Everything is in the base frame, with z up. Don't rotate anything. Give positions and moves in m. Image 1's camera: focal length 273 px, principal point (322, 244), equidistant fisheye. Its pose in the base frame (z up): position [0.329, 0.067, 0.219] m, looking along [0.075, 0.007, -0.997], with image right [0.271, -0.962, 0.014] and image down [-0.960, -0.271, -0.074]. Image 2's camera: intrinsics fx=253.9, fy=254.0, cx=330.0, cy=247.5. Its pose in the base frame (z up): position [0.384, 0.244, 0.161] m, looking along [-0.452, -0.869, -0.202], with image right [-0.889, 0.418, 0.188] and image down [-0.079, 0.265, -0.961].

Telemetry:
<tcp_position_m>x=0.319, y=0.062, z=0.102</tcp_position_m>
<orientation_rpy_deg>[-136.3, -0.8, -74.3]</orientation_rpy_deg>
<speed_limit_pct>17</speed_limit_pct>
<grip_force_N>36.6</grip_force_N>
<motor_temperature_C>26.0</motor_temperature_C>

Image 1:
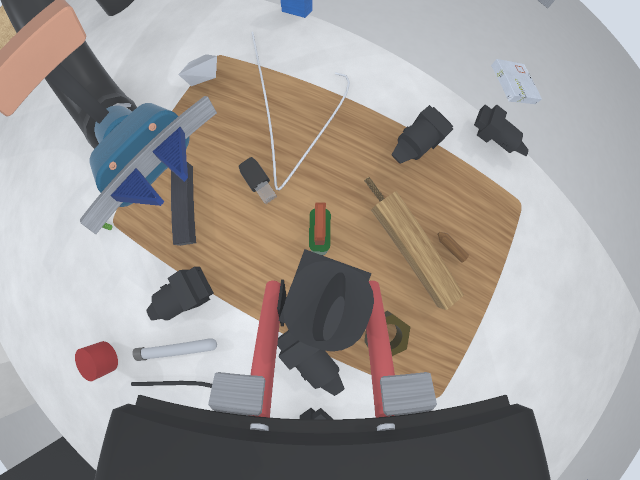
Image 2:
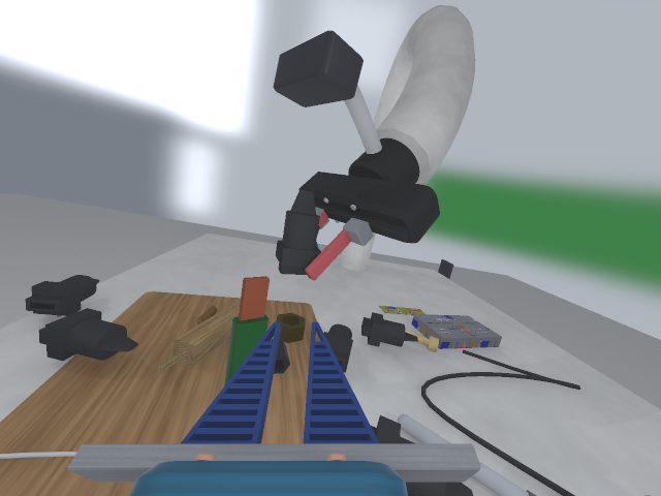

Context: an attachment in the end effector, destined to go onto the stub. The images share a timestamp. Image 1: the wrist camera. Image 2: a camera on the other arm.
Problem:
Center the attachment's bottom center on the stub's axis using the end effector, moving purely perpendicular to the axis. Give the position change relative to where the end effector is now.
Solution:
x=0.031, y=0.010, z=0.000

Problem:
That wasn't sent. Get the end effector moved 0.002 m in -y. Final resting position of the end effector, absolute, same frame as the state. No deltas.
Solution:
x=0.319, y=0.060, z=0.102
